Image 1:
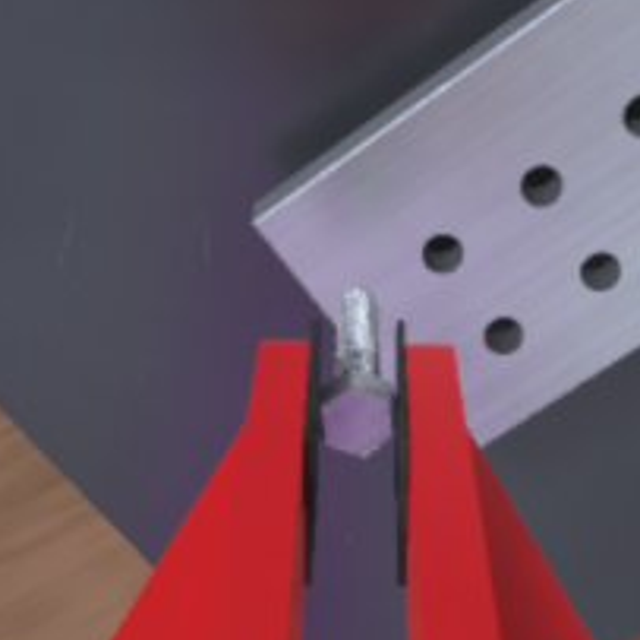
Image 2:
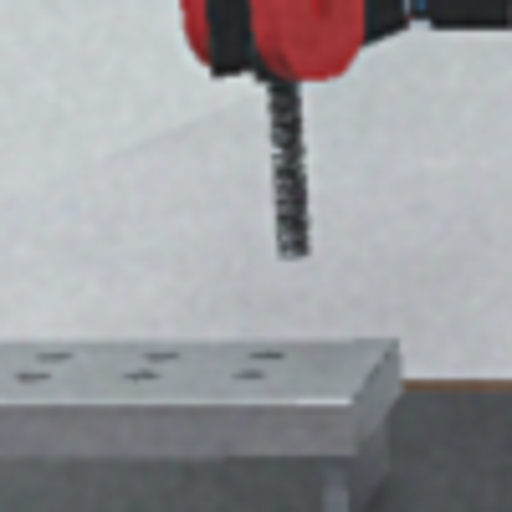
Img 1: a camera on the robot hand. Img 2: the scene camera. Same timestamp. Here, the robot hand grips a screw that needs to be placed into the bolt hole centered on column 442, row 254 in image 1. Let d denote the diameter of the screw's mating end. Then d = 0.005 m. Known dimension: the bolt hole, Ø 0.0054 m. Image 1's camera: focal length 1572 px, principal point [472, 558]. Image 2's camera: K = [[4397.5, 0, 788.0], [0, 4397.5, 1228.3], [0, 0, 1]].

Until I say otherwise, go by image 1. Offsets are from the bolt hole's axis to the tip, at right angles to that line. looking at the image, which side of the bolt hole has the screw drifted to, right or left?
left
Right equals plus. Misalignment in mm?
-10.6 mm
